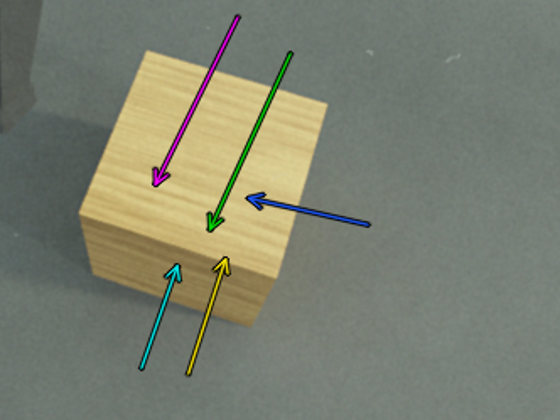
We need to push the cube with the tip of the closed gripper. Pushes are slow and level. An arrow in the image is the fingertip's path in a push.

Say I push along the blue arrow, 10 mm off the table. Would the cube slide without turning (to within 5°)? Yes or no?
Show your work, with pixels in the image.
The push goes from (368, 224) to (248, 198).
In the image, it goes mostly left.
The center of mass is at (201, 195). Projected to the push's height, it's at (198, 213).
The push's line passes above the center of mass.
Pushing left, above the center of mass, turns it counterclockwise.
Answer: No
